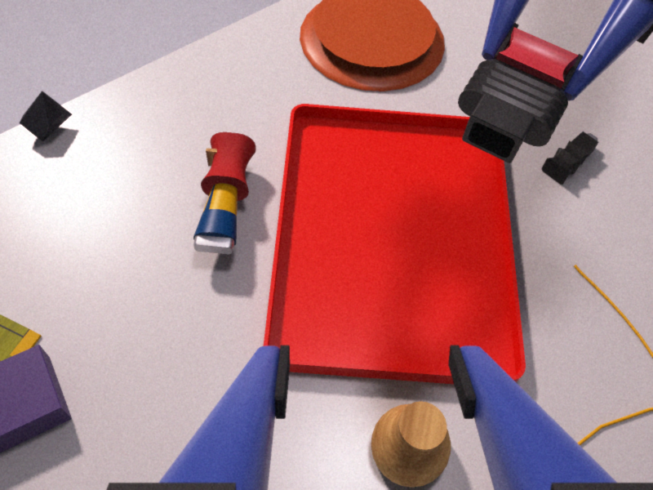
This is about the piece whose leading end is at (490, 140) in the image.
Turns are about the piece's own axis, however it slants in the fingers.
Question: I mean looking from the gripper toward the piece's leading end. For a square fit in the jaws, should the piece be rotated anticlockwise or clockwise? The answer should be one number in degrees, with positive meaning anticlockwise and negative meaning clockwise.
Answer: 3

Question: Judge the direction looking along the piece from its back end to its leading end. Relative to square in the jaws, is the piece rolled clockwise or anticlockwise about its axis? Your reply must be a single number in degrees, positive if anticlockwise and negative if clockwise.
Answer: -3

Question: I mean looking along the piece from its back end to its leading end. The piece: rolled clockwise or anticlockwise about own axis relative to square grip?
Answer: Clockwise
